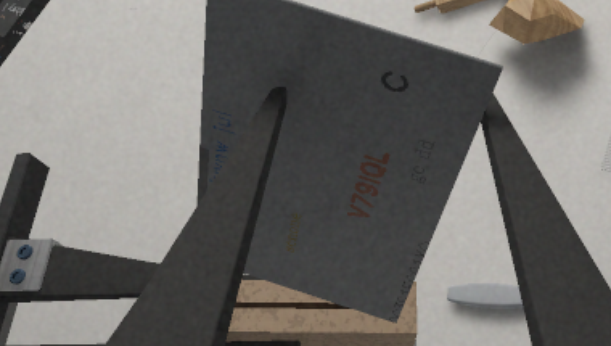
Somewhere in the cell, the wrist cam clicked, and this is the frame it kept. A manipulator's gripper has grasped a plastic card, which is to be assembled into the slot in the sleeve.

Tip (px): [295, 289]
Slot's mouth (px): [300, 305]
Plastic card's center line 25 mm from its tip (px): [308, 230]
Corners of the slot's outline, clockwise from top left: [208, 301], [392, 303], [392, 309], [207, 307]
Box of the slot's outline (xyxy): [207, 301, 392, 309]
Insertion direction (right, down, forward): [-0.02, 0.54, 0.84]
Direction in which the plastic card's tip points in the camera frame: [-0.21, 0.75, 0.62]
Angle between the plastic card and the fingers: 78°
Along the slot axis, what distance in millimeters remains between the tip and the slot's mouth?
Can't tell exactly when looking along the axis: roughly 10 to 32 mm. A look from the side would settle it.
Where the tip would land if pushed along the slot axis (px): [304, 313]
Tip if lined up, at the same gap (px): [290, 280]
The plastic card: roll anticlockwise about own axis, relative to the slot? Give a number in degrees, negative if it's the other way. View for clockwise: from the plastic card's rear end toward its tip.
-14
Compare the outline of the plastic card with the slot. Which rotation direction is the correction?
Counterclockwise
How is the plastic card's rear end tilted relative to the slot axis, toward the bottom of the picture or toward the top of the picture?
Up
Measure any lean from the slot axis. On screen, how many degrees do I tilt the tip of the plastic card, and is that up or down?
17°, up
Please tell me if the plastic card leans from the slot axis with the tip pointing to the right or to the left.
Left
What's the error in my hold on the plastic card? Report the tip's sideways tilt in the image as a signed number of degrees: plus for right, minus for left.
-11°
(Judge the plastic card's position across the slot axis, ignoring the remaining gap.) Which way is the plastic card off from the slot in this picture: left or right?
right
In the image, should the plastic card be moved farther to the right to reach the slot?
No
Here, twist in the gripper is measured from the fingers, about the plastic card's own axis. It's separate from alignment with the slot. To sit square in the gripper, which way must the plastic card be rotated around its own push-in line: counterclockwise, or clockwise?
It must be rotated counterclockwise, by 13 degrees.
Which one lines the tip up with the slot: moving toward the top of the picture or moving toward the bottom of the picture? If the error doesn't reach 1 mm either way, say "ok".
Up
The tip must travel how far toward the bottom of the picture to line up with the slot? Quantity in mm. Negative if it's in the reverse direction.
-2.1
